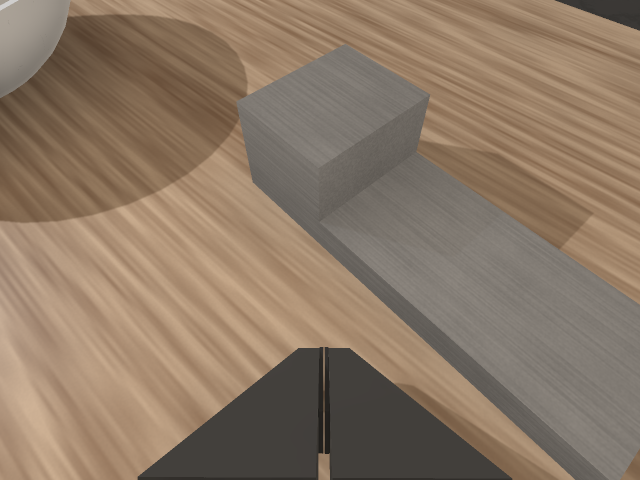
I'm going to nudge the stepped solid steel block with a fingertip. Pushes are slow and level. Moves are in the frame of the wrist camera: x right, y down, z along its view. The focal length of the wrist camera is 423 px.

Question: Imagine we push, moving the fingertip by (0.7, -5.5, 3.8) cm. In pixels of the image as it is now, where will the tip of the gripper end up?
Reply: (343, 184)

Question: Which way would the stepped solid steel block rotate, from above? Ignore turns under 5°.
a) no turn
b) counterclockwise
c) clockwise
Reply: c

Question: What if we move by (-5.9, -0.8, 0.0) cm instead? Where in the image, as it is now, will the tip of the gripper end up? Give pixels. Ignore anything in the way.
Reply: (111, 334)

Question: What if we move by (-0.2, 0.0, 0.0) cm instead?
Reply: (317, 364)
